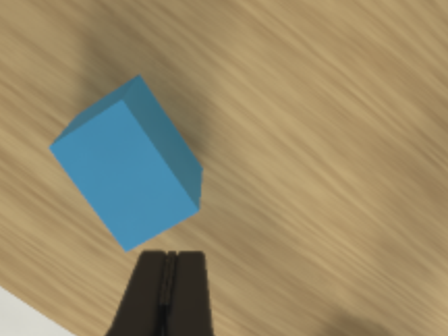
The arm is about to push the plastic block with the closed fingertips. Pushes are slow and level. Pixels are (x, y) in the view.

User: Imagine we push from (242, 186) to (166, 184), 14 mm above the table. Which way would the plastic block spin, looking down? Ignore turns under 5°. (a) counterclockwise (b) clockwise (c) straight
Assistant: b
